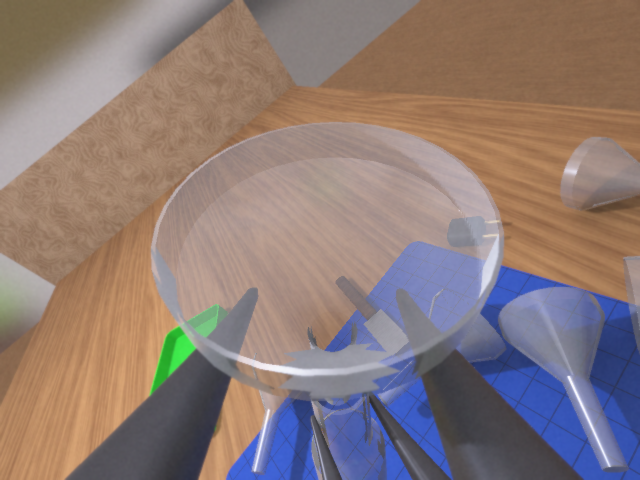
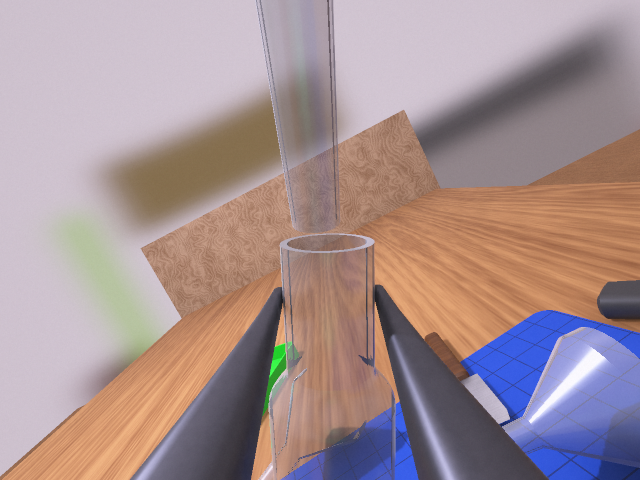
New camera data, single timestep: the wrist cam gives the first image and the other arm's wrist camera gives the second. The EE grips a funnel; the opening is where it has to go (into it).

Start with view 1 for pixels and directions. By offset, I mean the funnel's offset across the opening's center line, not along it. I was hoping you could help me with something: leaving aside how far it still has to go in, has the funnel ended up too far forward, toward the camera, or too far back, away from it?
forward

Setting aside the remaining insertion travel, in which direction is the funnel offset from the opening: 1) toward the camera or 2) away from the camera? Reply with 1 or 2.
1

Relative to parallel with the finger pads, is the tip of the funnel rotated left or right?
right

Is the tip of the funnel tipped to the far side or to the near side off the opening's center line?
far side

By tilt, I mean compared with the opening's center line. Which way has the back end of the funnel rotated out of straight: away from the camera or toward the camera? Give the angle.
Toward the camera, 15.6°

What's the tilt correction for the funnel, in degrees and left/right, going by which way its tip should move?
1.9° right

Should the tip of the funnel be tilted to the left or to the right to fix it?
The tip should be tilted to the right.
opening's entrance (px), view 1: x=338, y=386
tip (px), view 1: x=336, y=389
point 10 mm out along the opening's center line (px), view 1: x=336, y=371
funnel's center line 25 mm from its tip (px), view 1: x=334, y=363
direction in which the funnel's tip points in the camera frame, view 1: [0.06, 0.67, 0.74]
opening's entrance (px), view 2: x=326, y=241
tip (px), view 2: x=316, y=222
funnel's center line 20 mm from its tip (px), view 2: x=308, y=139
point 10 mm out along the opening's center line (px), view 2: x=325, y=203
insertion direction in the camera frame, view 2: [0.03, 0.98, 0.20]
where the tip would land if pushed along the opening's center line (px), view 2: x=317, y=246
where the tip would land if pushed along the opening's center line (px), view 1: x=338, y=398
